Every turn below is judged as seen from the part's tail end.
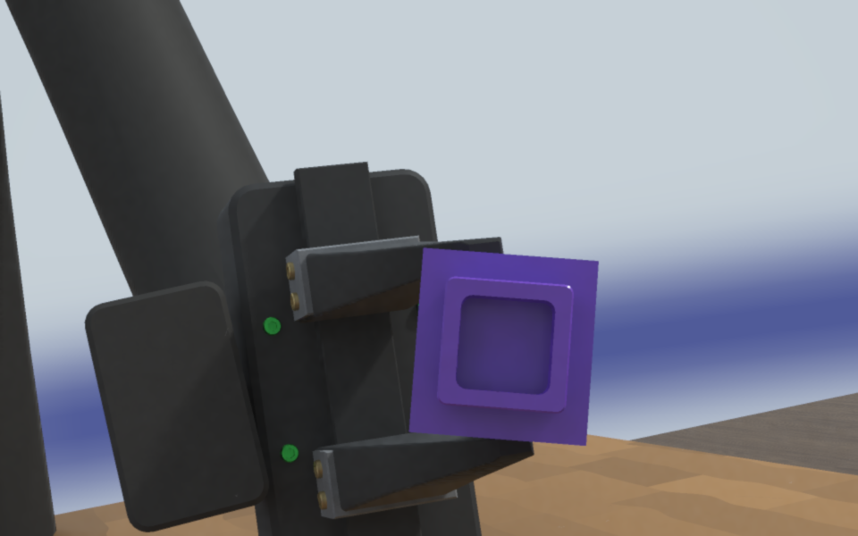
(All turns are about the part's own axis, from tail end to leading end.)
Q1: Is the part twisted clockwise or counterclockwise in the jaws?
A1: Counterclockwise

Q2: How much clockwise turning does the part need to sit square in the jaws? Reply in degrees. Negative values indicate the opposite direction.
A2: 13
